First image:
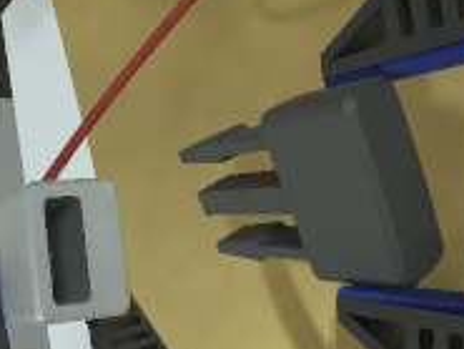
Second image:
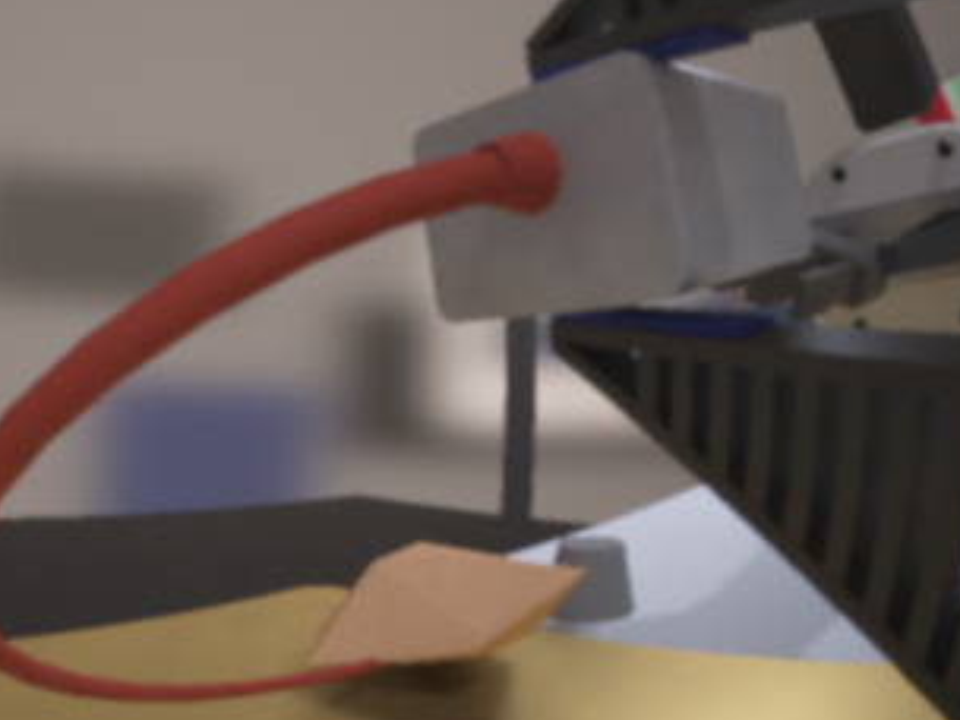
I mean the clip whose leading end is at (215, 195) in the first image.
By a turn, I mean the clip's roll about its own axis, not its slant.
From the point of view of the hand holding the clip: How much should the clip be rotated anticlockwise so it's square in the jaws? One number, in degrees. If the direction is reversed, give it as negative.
-22
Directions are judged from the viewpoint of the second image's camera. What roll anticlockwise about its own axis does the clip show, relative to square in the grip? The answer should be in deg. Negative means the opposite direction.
-22
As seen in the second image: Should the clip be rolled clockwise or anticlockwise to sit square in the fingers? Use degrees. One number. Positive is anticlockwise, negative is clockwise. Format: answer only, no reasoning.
22
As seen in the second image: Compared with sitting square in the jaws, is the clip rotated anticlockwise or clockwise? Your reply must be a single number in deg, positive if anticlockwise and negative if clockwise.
-22
